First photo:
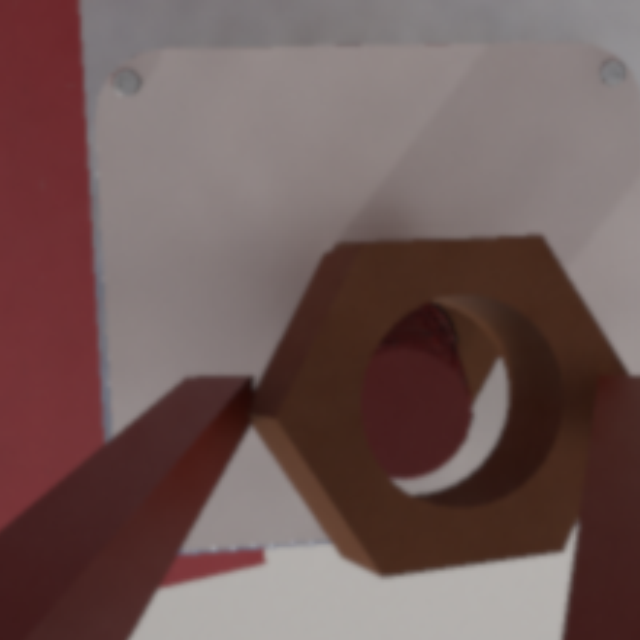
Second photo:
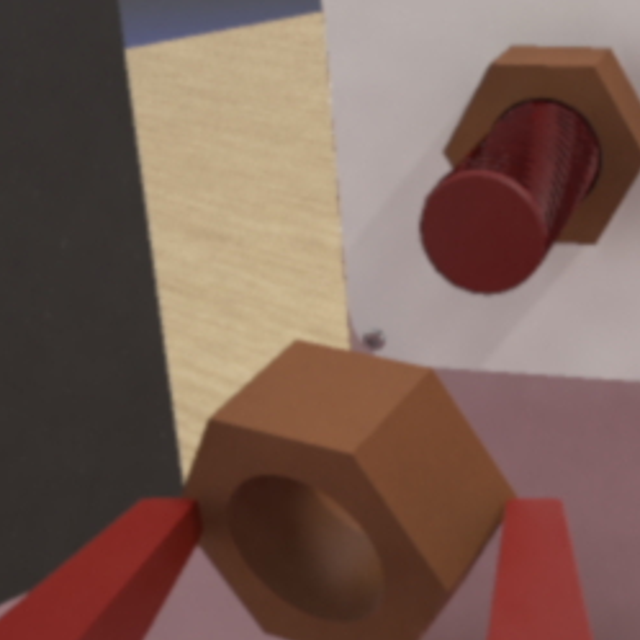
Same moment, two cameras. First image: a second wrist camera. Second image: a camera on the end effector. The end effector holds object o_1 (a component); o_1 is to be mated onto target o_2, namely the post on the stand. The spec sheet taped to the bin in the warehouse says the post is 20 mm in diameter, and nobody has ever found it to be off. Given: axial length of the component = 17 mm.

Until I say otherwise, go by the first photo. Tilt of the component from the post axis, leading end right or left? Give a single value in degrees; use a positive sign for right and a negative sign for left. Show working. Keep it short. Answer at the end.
Leading end at (416, 396)
10 mm back along its center line: (444, 398)
If it were straight, that would be at (420, 418)
The difference has a component of 24.4 px right
At about 9.89 px/mm, that's 24.4 / 9.89 = 2.5 mm
Its rear end leans asin(2.5 / 10) = 14° that way, so its leading end points left
So: -14

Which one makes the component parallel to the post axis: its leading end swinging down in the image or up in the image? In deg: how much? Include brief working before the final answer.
Leading end at (416, 396)
10 mm back along its center line: (444, 398)
If it were straight, that would be at (420, 418)
The difference has a component of 17.8 px up in the image
At about 9.58 px/mm, that's 17.8 / 9.58 = 1.9 mm
Its rear end leans asin(1.9 / 10) = 11° that way, so its leading end points down in the image
So: Up, 11°

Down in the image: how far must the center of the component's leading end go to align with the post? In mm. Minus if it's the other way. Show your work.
Leading end at (416, 396), post at (402, 414)
Gap along the axis ≈ 46.9 mm
Pushed straight on, it lands at (403, 318)
Its miss has a component of 95.9 px up in the image
Scale that way ≈ 7.15 px/mm
Offset = 95.9 / 7.15 = 13.4 mm
So: +13.4
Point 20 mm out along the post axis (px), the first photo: (407, 452)
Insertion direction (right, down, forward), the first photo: [-0.19, -0.11, 0.98]
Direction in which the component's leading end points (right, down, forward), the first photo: [-0.43, 0.09, 0.90]
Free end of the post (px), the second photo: (480, 235)
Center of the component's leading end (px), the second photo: (383, 462)
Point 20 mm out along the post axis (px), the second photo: (443, 281)
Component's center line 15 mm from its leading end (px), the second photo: (314, 539)
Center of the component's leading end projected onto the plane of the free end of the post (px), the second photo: (480, 319)

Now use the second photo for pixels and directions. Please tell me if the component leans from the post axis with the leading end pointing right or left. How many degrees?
Right, 14°

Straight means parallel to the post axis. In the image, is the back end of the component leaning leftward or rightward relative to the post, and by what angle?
Leftward, 14°
